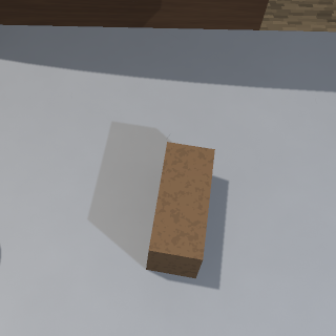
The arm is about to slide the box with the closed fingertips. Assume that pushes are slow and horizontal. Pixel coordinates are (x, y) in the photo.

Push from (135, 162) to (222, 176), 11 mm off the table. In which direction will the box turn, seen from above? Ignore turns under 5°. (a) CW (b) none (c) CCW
a

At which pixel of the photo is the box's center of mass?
(181, 208)

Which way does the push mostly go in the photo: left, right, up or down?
right
